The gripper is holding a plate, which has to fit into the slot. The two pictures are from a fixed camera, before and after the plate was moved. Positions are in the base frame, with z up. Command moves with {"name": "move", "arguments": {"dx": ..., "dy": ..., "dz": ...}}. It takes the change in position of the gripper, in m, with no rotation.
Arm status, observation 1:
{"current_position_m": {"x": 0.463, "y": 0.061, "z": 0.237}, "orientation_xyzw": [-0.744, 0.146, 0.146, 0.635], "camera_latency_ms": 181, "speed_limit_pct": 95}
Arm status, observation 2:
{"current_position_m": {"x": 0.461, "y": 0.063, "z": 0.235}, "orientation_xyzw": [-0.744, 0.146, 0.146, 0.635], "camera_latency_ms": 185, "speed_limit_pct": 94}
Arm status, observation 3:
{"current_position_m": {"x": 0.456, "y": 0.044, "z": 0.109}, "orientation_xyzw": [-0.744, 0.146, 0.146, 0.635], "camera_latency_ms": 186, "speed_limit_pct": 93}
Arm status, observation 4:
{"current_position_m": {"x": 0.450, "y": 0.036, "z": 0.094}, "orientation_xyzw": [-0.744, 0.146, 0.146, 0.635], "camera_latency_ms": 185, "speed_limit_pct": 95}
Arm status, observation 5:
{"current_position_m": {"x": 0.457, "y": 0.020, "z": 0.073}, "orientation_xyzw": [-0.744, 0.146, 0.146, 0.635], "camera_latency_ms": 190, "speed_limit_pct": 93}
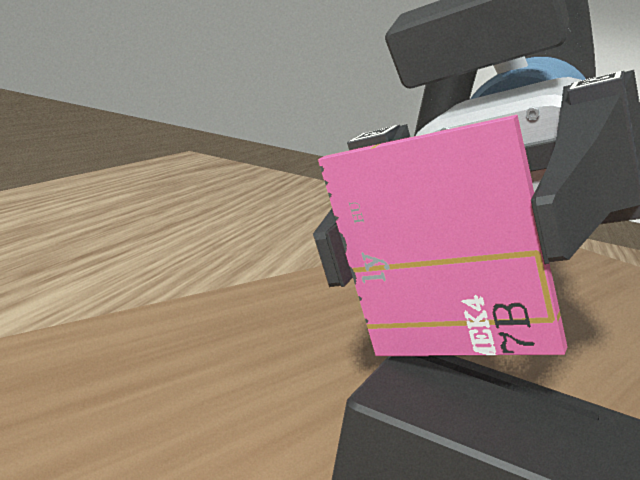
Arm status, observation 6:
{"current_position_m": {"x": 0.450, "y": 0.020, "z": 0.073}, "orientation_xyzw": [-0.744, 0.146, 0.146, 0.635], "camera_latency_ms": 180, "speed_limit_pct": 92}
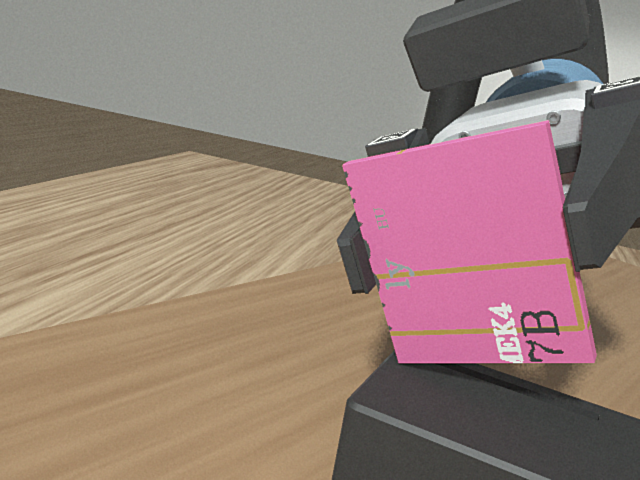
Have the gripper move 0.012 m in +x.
{"name": "move", "arguments": {"dx": 0.012, "dy": 0.000, "dz": 0.000}}

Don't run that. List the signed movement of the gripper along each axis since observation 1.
{"x": -0.013, "y": -0.041, "z": -0.164}
